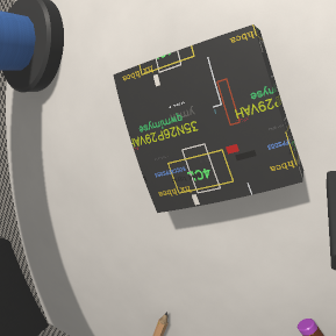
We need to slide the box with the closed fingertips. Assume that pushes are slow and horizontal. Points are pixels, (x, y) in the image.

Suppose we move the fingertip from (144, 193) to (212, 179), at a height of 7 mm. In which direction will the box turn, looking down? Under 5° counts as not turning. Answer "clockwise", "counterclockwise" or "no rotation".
counterclockwise
